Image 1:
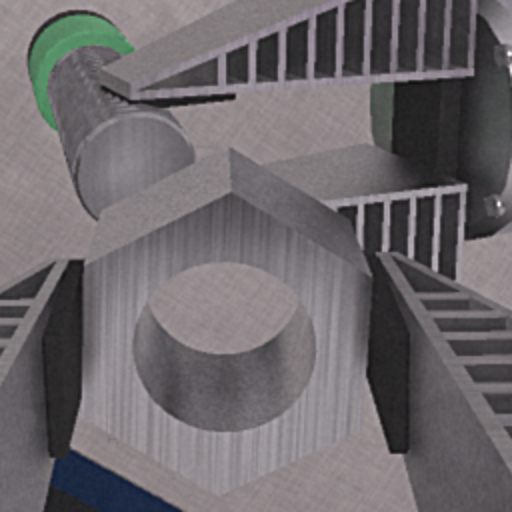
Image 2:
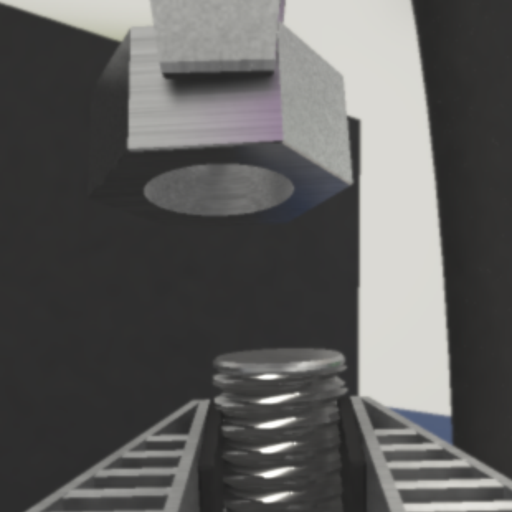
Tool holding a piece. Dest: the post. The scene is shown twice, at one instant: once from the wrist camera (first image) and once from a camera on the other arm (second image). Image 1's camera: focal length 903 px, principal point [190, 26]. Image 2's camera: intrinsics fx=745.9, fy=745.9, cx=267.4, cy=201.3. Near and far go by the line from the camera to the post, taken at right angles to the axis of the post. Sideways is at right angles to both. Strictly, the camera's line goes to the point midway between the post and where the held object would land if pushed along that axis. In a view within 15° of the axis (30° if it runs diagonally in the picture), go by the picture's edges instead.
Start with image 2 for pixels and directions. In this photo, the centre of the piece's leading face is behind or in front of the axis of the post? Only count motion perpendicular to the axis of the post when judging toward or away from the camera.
In front
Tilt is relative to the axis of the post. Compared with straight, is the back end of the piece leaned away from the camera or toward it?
Away from the camera
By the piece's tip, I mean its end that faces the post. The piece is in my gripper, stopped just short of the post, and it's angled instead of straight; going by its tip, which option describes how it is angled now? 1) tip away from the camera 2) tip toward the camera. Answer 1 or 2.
2
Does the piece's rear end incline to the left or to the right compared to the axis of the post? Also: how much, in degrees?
0°
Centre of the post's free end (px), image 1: [137, 174]
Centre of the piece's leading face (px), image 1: [222, 281]
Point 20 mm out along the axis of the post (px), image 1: [157, 213]
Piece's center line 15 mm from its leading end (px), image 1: [224, 328]
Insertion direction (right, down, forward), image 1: [-0.22, -0.16, 0.96]
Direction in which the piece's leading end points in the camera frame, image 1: [0.02, -0.17, 0.99]
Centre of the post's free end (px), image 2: [278, 355]
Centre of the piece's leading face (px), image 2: [219, 192]
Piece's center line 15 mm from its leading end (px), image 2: [217, 110]
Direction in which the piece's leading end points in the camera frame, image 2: [0.04, 0.94, -0.33]
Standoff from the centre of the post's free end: 28 mm
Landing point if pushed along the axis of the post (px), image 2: [224, 363]
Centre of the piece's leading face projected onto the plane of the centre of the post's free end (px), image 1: [184, 216]
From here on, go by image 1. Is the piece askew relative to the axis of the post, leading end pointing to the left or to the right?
Right
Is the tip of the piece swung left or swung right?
It's swung right.
